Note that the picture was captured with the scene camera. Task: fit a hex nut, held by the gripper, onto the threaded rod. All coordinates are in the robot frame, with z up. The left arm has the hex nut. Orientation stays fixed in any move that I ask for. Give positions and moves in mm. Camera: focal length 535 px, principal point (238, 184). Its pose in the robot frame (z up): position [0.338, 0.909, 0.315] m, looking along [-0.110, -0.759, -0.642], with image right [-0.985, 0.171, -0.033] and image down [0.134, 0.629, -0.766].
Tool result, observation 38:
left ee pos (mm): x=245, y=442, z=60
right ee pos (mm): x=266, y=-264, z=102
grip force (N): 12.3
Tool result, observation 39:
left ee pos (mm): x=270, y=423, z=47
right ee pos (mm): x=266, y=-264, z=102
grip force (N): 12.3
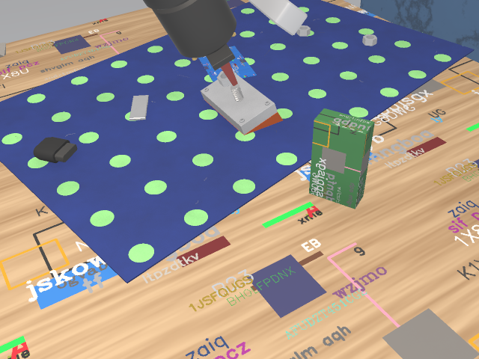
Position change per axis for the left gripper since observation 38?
x=25, y=-19, z=-13
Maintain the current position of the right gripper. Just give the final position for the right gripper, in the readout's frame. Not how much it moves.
x=266, y=-264, z=102
